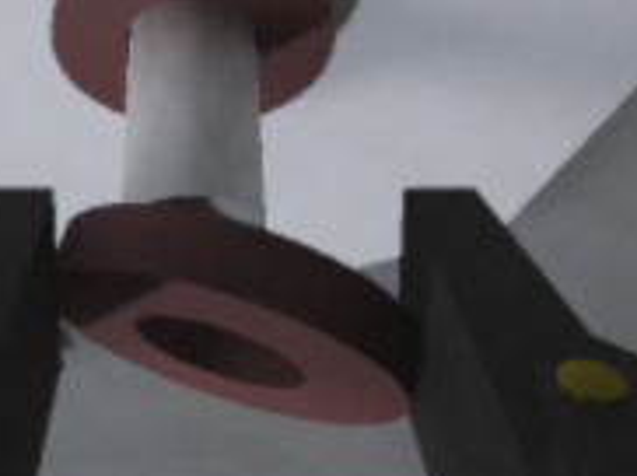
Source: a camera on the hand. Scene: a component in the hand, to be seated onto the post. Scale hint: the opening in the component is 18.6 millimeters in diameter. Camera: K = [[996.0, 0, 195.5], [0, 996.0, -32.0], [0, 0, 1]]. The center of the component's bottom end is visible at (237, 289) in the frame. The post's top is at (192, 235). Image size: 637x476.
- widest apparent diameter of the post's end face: 148 px
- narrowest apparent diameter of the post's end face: 76 px
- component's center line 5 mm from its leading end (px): (224, 335)
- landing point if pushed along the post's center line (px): (234, 214)
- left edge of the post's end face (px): (118, 236)
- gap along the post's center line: 9.1 mm

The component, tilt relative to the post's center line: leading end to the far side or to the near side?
near side
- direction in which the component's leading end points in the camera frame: [0.30, -0.78, 0.55]

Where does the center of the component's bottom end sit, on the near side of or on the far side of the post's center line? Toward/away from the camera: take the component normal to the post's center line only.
near side

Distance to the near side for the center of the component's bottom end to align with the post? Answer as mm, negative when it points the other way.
-4.6

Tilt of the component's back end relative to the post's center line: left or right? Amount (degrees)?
left, 18°

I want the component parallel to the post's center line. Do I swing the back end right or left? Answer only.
right
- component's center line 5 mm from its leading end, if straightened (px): (238, 334)
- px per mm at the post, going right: 8.5
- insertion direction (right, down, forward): [0.00, -0.71, 0.70]
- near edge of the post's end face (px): (190, 195)
